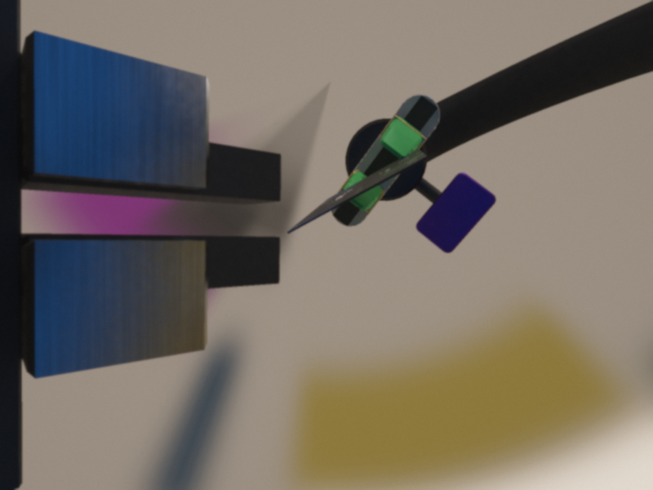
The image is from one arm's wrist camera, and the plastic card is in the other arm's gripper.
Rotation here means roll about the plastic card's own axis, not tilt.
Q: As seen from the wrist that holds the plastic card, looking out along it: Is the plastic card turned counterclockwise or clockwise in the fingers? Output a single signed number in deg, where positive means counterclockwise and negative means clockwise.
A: 24
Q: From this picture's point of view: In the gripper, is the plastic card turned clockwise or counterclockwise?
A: Clockwise
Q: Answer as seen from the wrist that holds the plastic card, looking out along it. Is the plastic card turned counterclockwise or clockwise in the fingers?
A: Counterclockwise
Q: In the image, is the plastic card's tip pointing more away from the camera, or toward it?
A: Toward
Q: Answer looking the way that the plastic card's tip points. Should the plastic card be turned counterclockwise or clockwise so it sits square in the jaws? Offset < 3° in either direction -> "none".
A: Clockwise
